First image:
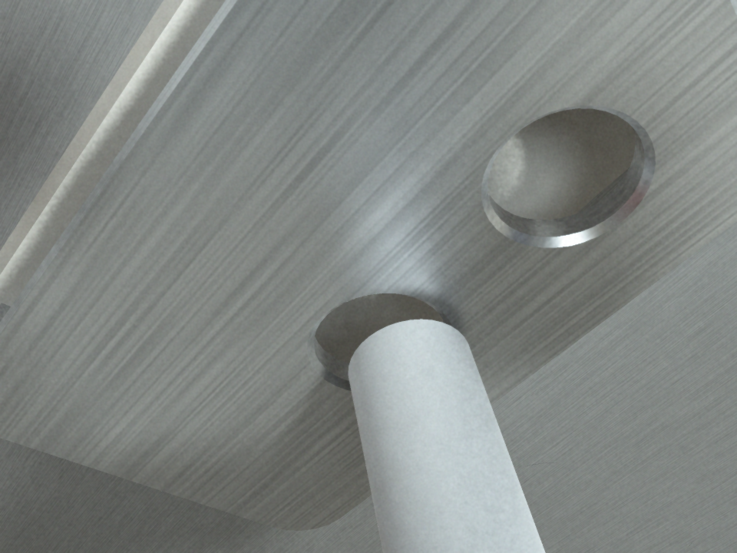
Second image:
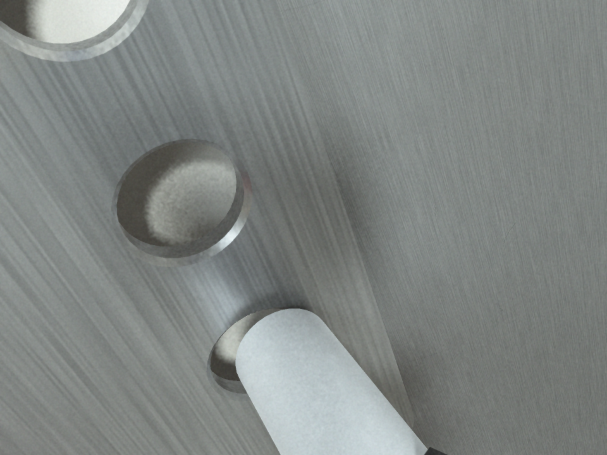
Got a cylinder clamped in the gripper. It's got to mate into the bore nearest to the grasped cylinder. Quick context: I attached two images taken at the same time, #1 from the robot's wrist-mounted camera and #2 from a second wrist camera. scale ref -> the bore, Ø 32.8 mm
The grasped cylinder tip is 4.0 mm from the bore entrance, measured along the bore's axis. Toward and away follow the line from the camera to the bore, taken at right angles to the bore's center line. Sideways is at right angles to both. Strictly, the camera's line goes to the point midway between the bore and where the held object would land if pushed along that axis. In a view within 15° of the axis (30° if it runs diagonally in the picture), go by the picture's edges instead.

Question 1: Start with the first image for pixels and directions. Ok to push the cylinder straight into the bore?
Not yet. Tilt the cylinder's back end 5° left and 3° away from the camera, pivoting on its leading end. Move the cylinder 6 mm left and 2 mm towards the camera. Then slide it straight in.
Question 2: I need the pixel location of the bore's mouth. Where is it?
x=381, y=346
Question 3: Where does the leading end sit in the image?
x=408, y=360
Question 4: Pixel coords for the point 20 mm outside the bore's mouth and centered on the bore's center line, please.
x=389, y=412
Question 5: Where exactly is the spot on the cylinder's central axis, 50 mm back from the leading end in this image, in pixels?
x=458, y=540
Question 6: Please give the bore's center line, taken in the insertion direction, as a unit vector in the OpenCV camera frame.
[-0.08, -0.68, 0.73]
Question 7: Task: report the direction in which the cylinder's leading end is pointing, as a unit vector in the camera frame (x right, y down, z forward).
[-0.16, -0.62, 0.77]
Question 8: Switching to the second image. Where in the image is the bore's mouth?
x=263, y=355
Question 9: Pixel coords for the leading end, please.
x=280, y=348
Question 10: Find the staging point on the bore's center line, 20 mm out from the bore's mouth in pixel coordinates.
x=289, y=400
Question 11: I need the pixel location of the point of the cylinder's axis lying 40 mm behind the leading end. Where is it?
x=339, y=435
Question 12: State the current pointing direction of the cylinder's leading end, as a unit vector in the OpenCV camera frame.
[-0.39, -0.40, 0.83]
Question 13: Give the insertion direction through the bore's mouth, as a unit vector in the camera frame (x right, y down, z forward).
[-0.41, -0.49, 0.77]
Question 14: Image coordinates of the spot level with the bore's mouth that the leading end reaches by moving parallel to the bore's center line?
x=275, y=340
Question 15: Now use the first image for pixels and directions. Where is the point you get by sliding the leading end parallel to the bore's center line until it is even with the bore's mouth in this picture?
x=406, y=347
